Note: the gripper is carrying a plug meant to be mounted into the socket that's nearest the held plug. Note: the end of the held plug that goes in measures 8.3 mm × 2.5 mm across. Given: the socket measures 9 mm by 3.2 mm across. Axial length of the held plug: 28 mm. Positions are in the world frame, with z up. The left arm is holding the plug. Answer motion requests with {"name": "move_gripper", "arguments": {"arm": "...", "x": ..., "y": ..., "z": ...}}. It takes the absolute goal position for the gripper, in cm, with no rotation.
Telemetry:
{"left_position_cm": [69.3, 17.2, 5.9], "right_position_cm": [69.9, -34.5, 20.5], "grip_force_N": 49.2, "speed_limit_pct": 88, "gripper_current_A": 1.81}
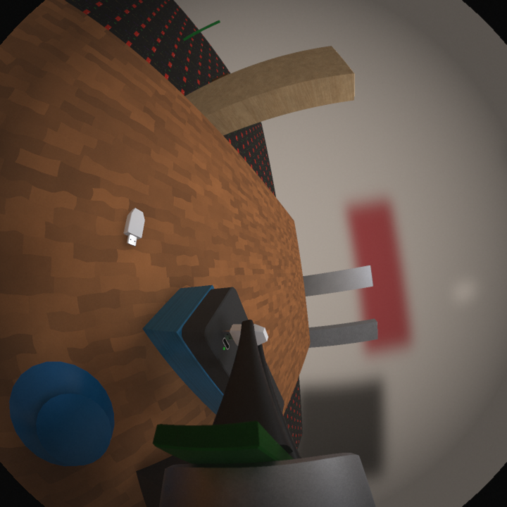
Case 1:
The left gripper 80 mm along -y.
{"name": "move_gripper", "arguments": {"arm": "left", "x": 69.3, "y": 9.2, "z": 5.9}}
